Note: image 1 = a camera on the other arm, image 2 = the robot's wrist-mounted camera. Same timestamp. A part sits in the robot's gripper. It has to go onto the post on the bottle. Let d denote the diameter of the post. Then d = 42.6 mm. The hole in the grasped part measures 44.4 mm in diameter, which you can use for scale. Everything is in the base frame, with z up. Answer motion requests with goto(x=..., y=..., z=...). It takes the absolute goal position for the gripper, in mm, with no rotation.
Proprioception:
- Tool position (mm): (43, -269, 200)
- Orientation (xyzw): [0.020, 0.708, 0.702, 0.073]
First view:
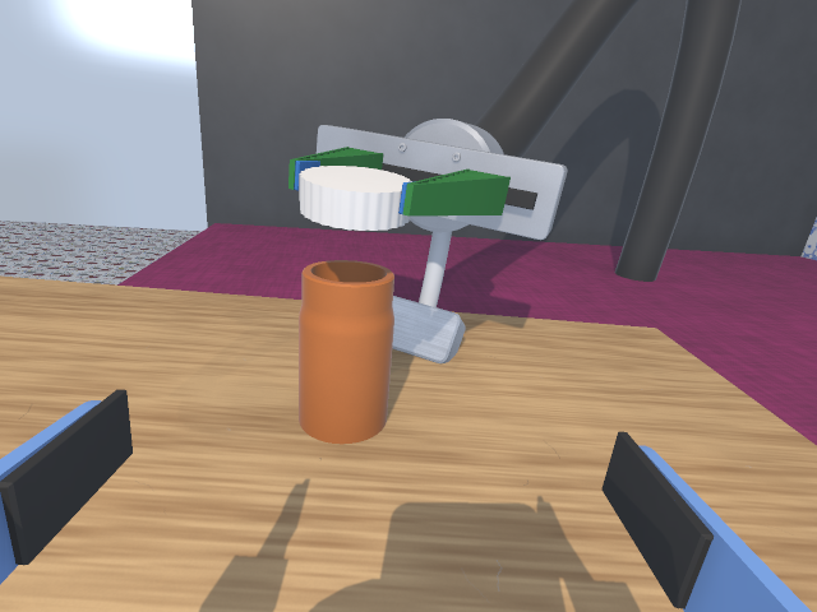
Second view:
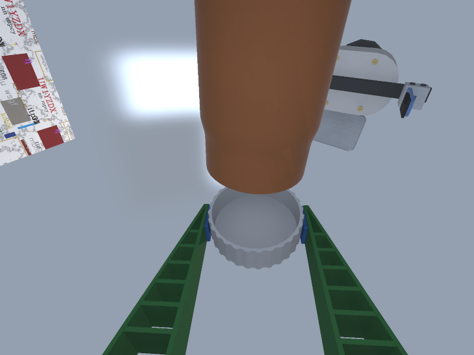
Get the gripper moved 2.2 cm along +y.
goto(x=43, y=-247, z=200)
